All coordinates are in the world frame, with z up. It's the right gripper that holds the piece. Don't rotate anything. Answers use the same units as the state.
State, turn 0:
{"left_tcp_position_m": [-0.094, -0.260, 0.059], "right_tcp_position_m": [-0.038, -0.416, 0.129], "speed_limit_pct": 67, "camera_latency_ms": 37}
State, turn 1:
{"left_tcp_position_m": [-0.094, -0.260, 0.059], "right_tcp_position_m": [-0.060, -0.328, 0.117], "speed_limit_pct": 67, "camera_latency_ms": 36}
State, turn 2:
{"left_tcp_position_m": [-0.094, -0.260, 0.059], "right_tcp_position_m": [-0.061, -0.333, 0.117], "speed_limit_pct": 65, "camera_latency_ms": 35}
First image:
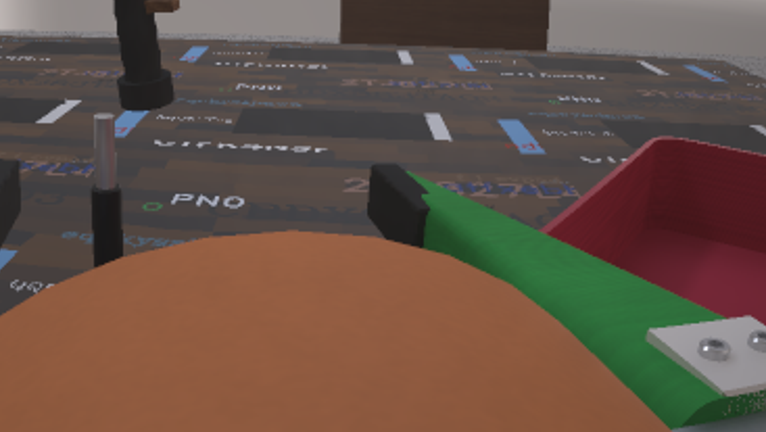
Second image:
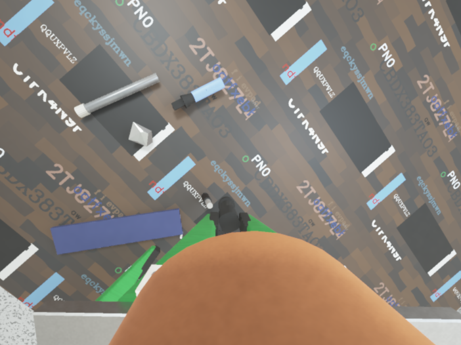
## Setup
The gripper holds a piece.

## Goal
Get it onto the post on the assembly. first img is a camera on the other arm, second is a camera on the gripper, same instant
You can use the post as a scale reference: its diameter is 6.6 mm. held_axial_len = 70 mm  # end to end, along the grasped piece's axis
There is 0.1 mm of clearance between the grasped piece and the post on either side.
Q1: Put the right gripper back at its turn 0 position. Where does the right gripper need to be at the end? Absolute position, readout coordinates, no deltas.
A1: [-0.038, -0.416, 0.129]
